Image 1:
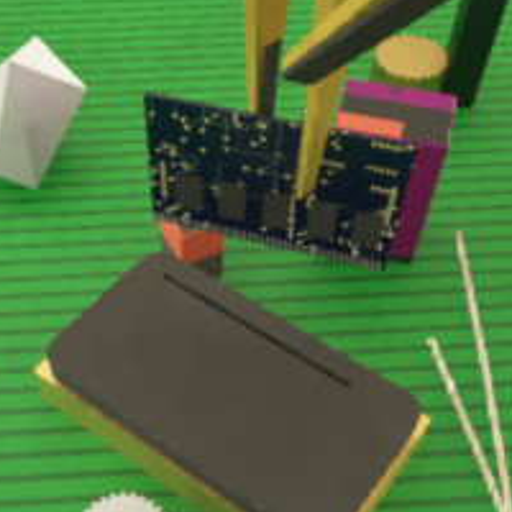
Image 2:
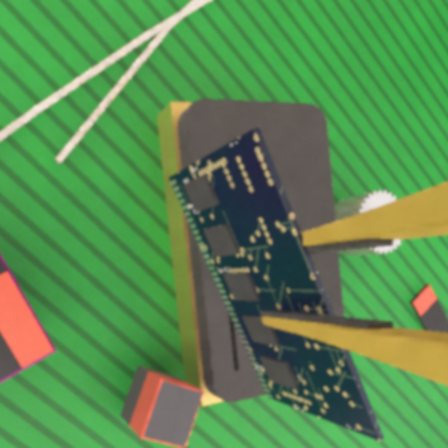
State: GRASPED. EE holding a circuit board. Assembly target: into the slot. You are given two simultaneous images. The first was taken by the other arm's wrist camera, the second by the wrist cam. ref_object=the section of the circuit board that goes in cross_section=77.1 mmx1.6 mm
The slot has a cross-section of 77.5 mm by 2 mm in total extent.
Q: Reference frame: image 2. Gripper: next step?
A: Twist the circuit board 20° clockwise, as seen from its back end. Move the circuit board 8 mm toward the top of the picture and 14 mm further from the camera. Then guide it straight in.

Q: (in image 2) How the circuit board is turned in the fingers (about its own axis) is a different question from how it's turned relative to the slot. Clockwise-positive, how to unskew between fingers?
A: +27°

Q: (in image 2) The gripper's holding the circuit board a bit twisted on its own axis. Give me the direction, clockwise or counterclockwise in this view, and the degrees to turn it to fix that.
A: Clockwise, 27°
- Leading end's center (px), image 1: (266, 243)
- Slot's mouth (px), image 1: (252, 327)
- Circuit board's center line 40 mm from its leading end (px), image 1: (274, 146)
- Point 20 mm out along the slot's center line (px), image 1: (255, 289)
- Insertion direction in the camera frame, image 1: [0.00, 0.57, 0.82]
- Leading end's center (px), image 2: (221, 291)
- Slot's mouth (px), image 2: (226, 268)
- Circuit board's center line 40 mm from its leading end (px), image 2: (297, 293)
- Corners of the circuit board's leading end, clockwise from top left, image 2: (170, 182), (174, 181), (268, 390), (264, 392)
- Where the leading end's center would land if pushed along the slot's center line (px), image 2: (192, 290)
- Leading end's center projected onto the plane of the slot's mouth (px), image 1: (261, 292)
